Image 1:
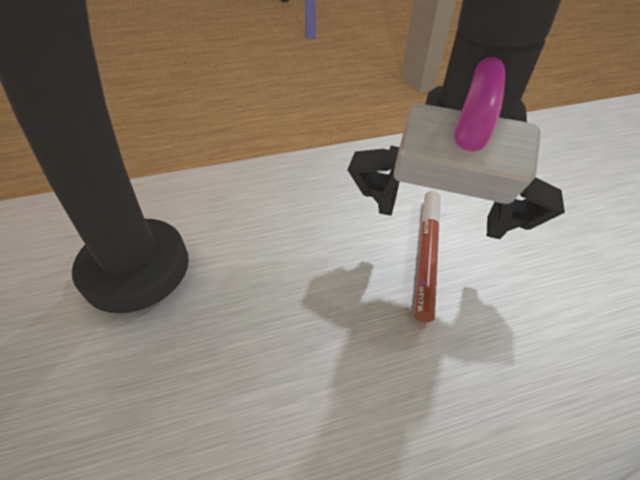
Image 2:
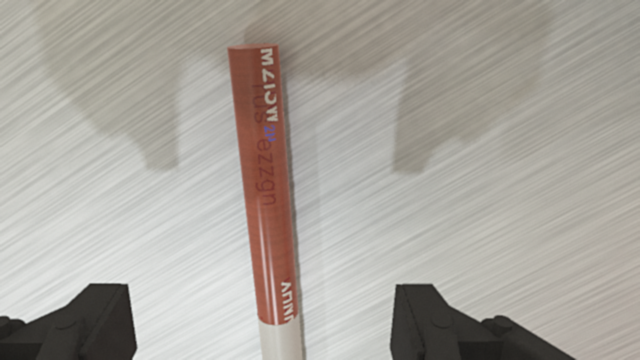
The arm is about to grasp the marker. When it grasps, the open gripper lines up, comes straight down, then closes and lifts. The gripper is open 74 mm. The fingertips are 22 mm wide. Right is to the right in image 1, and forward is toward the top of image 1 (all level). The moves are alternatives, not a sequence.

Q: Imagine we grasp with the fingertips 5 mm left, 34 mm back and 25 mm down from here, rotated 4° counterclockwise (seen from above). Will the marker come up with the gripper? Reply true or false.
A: false

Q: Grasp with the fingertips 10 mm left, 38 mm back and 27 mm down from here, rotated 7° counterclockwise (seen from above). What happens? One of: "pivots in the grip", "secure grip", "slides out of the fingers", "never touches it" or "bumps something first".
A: never touches it

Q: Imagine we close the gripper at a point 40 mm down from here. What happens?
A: It's held firmly, and lifts cleanly.
